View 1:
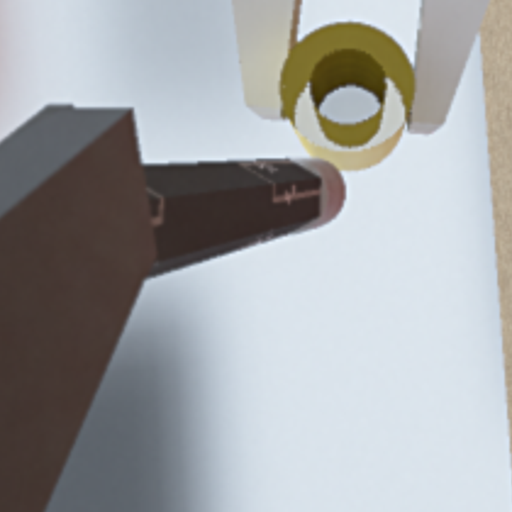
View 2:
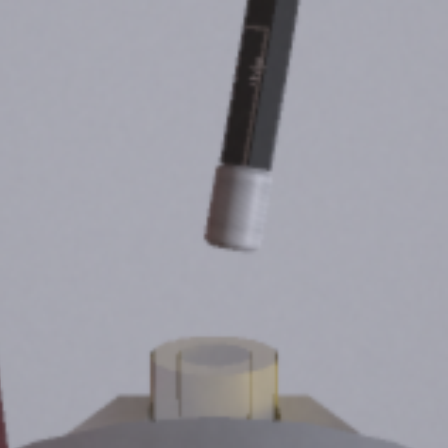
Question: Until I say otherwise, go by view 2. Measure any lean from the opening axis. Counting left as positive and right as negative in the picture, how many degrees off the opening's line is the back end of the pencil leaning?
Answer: -9°

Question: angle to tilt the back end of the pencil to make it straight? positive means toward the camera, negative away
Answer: +6°

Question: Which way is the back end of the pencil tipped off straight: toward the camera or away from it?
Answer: The back end is tipped away from the camera.

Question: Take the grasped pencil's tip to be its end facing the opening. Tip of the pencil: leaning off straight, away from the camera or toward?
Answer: Toward

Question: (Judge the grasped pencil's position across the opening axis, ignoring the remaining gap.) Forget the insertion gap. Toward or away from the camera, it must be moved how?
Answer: Toward the camera

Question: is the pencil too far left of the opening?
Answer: no

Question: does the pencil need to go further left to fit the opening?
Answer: yes
